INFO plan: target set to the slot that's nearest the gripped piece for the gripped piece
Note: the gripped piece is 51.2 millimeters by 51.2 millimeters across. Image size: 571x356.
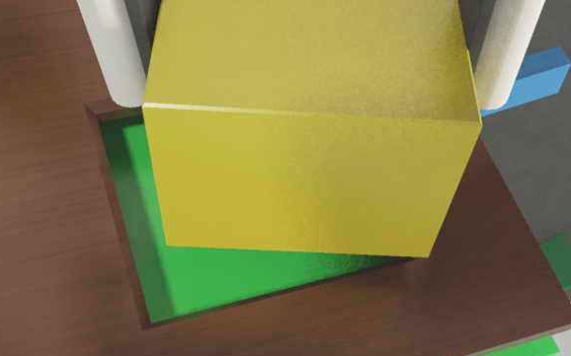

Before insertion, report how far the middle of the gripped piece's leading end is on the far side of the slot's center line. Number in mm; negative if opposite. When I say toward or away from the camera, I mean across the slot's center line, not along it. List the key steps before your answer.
Leading end at (299, 155), slot at (244, 179)
Gap along the axis ≈ 4.1 mm
Pushed straight in, it lands at (297, 166)
Its miss has a component of 18.6 px away from the camera
Scale that way ≈ 3.72 px/mm
Offset = 18.6 / 3.72 = 5.0 mm
Answer: +5.0
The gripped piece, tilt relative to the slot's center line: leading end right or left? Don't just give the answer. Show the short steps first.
Leading end at (299, 155)
30 mm back along its center line: (311, 37)
If it were straight, that would be at (317, 48)
The difference has a component of 6.7 px left
At about 5.67 px/mm, that's 6.7 / 5.67 = 1.2 mm
Its back end leans asin(1.2 / 30) = 2° that way, so its leading end points right
Answer: right
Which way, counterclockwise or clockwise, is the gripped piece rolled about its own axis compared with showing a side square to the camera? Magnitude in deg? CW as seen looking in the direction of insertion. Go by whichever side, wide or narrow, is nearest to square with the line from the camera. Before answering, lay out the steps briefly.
Across its leading end, its midline runs from (179, 148) to (416, 161)
Square to the camera, that would run from (181, 142) to (417, 167)
So it's rolled about 4° counterclockwise
Answer: counterclockwise, 4 degrees
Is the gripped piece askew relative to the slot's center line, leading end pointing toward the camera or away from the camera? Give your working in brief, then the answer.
Leading end at (299, 155)
30 mm back along its center line: (311, 37)
If it were straight, that would be at (317, 48)
The difference has a component of 10.7 px away from the camera
At about 4.12 px/mm, that's 10.7 / 4.12 = 2.6 mm
Its back end leans asin(2.6 / 30) = 5° that way, so its leading end points toward the camera
Answer: toward
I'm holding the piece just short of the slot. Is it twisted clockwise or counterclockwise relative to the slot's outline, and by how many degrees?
Clockwise, 20 degrees.
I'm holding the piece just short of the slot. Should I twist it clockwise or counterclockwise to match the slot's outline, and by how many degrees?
Counterclockwise, 20 degrees.
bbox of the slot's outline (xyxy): [94, 68, 402, 319]
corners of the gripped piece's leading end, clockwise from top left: (190, 67), (407, 80), (427, 258), (166, 246)
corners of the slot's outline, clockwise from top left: (94, 107), (318, 68), (402, 254), (150, 319)
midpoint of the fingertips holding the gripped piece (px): (309, 85)
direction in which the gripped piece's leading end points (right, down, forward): [-0.07, 0.51, 0.85]
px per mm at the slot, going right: 4.6
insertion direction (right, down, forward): [-0.11, 0.43, 0.89]
